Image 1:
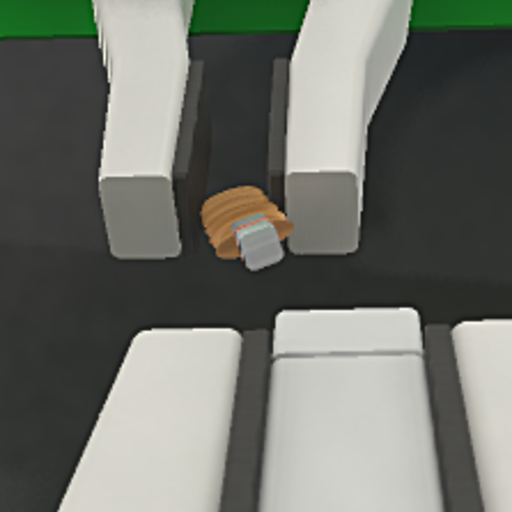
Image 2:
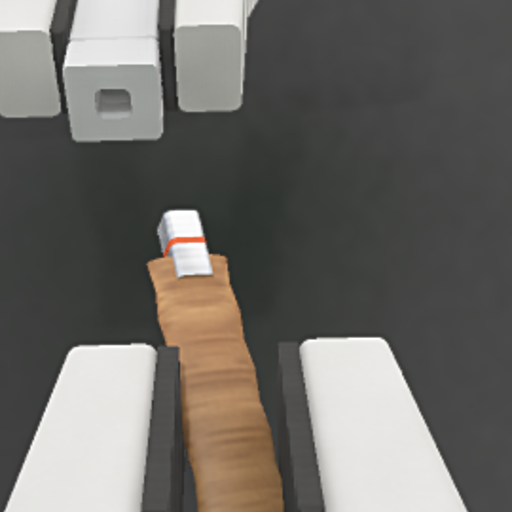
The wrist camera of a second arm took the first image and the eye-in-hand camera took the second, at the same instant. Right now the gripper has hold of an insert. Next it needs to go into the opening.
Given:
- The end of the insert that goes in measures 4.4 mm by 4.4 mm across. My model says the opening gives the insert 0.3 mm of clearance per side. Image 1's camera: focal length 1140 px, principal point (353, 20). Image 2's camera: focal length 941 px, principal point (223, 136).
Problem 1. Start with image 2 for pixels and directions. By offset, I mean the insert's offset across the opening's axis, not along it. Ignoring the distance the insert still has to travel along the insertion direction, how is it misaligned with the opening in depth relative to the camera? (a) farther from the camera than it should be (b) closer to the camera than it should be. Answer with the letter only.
b
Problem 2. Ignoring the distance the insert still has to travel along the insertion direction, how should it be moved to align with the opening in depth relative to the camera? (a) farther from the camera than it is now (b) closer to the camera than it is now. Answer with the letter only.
a
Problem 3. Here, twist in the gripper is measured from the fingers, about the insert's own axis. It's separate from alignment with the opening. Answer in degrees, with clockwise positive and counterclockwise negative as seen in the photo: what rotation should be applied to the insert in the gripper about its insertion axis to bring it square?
-17°
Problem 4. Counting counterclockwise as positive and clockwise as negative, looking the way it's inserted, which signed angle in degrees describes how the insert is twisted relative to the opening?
-15°
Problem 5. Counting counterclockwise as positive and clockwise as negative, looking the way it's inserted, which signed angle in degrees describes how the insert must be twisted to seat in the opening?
15°
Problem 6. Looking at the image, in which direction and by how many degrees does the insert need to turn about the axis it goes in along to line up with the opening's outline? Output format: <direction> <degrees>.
counterclockwise 15
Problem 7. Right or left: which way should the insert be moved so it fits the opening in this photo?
left
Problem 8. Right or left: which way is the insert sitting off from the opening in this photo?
right
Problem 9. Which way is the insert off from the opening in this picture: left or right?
right
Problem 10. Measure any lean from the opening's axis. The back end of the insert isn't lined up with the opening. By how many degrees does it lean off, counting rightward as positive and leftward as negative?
+14°
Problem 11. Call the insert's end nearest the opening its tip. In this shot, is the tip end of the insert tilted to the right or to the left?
It's tilted to the left.
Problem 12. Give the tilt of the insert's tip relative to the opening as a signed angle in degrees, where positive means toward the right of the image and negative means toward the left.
-14°
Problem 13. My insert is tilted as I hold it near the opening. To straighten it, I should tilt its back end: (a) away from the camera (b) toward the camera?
b
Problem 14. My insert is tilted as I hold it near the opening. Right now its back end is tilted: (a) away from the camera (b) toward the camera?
a
